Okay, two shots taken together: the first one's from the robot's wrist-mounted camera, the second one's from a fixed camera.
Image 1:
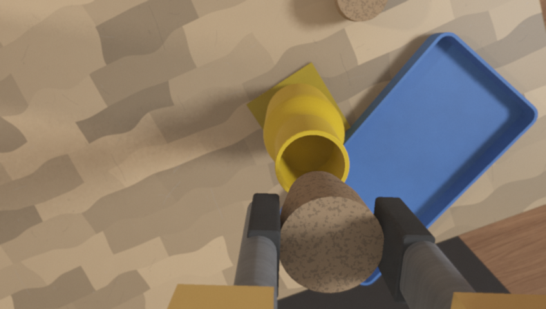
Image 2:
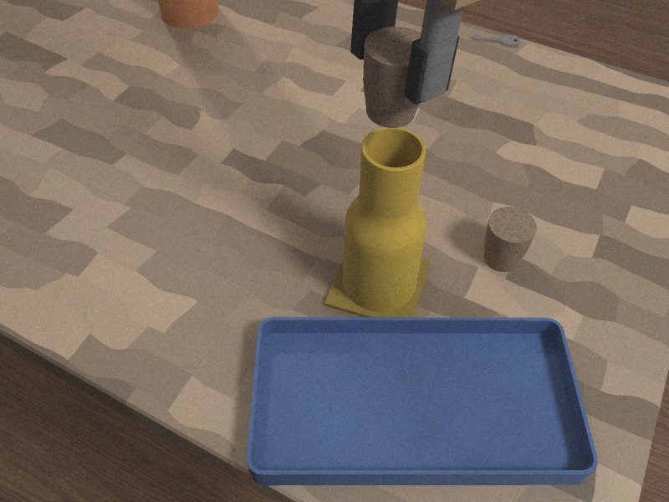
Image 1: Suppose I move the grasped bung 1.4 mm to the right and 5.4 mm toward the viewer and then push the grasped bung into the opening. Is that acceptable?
Yes. It's already straight, so go ahead.
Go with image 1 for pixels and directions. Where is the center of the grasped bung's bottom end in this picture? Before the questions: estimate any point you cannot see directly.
(317, 199)
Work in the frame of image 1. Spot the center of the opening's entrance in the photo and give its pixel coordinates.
(312, 166)
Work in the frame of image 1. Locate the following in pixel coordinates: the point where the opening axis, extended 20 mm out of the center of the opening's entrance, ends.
(315, 180)
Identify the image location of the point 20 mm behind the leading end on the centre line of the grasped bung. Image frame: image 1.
(322, 218)
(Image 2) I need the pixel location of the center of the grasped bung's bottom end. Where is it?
(390, 112)
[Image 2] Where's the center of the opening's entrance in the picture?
(393, 147)
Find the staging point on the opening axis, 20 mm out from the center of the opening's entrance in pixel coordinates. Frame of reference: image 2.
(396, 121)
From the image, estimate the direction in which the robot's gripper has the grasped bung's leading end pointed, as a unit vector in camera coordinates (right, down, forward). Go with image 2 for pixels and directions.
[-0.05, 0.63, 0.77]
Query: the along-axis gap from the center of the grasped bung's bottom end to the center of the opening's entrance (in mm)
29.5
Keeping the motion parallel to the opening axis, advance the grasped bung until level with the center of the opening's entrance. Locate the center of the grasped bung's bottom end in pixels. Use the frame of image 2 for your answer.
(386, 151)
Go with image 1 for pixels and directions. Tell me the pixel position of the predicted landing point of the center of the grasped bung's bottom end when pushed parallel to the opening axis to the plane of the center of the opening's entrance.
(311, 177)
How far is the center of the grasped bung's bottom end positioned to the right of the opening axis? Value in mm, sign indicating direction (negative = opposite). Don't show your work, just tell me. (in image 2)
-3.9
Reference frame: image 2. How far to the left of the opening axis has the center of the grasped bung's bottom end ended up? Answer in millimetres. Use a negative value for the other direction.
3.9
